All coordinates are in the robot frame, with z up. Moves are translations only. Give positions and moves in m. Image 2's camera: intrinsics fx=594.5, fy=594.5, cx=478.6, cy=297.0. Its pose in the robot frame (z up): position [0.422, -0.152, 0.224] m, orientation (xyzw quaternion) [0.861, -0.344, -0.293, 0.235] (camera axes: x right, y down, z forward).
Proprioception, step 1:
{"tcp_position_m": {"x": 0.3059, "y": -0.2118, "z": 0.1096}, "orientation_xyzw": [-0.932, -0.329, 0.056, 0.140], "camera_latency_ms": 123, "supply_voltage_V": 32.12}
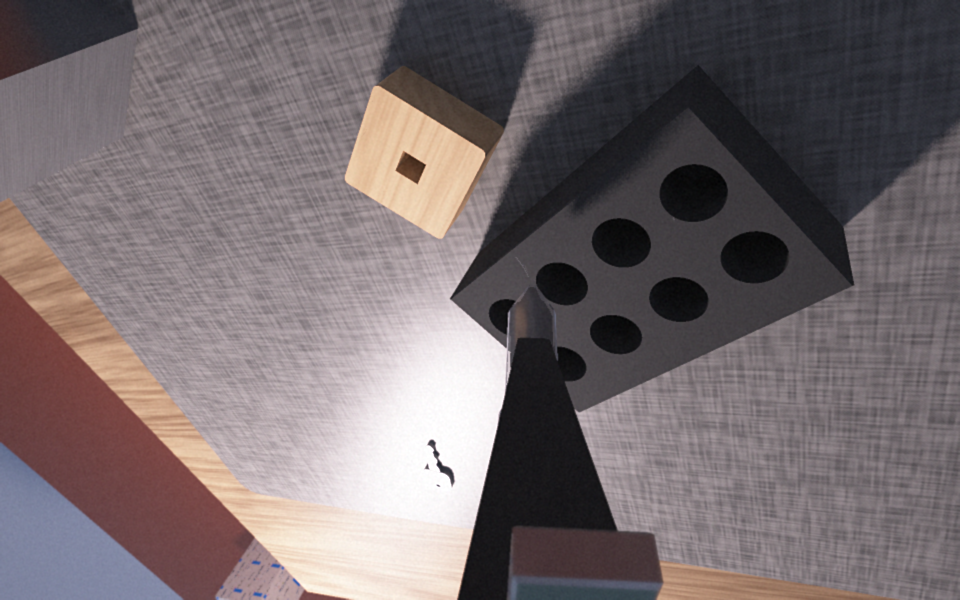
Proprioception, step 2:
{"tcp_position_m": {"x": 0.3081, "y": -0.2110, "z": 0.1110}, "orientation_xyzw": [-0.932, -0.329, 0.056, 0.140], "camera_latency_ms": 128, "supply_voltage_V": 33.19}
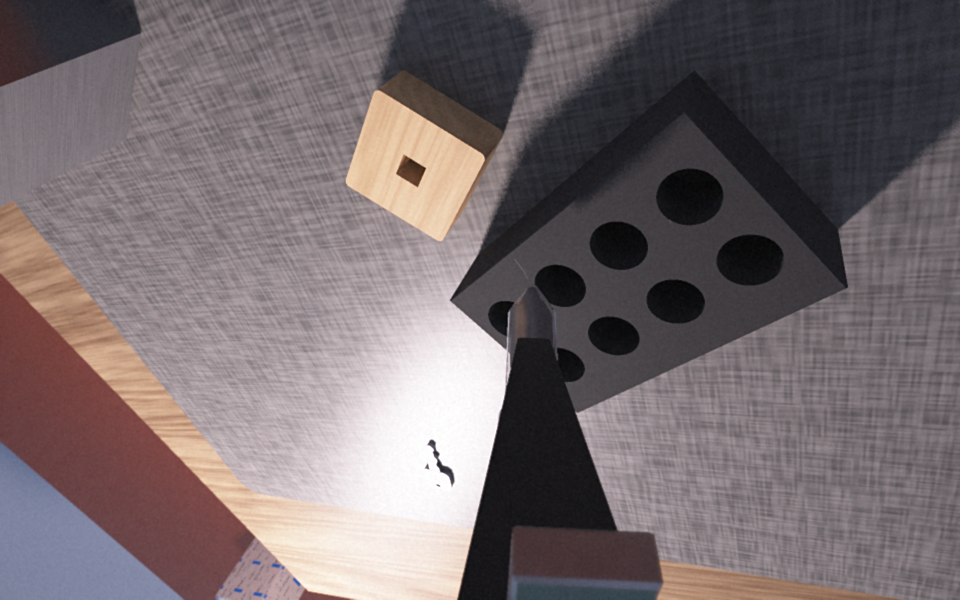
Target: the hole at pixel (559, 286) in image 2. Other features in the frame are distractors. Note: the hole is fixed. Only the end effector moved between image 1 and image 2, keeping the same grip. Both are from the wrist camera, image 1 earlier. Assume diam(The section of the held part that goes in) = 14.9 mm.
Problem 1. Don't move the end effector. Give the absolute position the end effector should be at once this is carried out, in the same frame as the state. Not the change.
{"x": 0.3081, "y": -0.2110, "z": 0.1110}
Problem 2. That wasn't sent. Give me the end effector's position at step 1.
{"x": 0.3059, "y": -0.2118, "z": 0.1096}
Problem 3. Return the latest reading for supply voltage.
33.19 V
